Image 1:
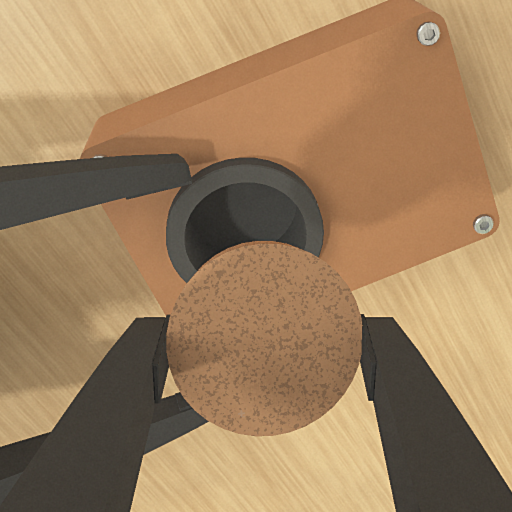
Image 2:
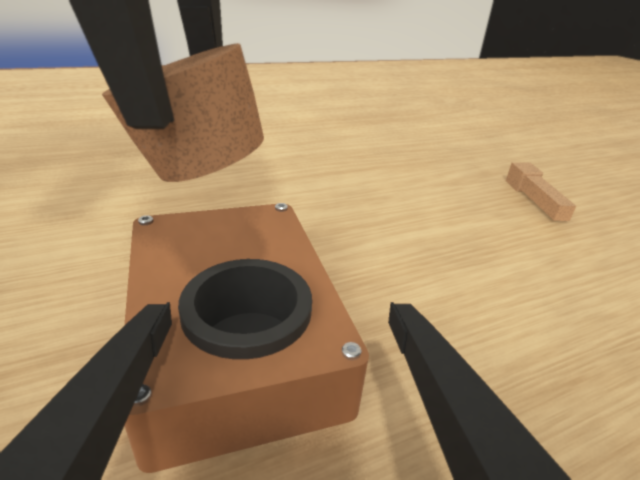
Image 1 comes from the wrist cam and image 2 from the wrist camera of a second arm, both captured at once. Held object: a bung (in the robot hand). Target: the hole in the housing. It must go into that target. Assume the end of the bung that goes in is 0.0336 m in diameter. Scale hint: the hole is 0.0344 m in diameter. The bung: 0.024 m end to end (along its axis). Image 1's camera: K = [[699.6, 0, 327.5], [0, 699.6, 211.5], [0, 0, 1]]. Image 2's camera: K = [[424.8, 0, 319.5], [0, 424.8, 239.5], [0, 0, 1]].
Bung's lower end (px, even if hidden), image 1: [259, 311]
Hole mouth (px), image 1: [246, 238]
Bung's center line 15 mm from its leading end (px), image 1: [263, 329]
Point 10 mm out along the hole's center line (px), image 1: [248, 255]
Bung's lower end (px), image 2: [212, 155]
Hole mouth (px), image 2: [246, 296]
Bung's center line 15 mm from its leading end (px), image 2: [187, 101]
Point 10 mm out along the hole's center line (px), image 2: [245, 273]
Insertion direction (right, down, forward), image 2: [-0.06, 0.83, 0.55]
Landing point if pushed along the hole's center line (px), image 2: [223, 293]
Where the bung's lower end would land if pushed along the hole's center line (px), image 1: [246, 212]
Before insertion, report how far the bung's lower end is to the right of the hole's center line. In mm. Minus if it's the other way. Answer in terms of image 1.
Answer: 1.0
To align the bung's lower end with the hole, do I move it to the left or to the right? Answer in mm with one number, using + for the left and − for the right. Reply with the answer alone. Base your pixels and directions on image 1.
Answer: 1.0
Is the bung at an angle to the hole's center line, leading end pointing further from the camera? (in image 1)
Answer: Yes
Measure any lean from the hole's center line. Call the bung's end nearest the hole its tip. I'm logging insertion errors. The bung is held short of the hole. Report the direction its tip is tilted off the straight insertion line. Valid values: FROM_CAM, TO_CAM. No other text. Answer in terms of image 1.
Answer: FROM_CAM
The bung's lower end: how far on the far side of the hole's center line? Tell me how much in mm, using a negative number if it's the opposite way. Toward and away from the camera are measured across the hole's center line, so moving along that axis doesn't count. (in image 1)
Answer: -8.1
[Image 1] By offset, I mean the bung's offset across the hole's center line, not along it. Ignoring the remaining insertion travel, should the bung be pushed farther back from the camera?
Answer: Yes.
